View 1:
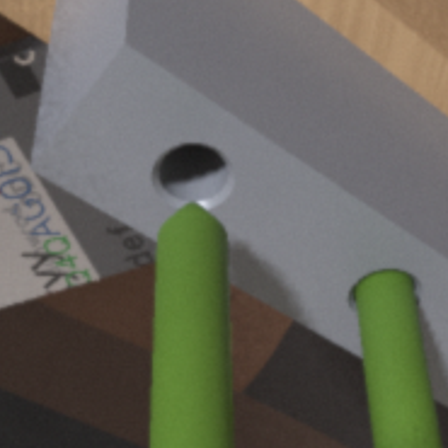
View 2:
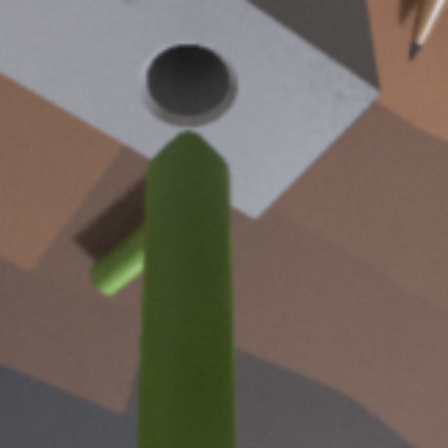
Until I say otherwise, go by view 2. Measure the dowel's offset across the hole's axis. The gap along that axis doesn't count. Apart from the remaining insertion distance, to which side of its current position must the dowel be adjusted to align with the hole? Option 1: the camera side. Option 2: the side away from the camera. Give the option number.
1
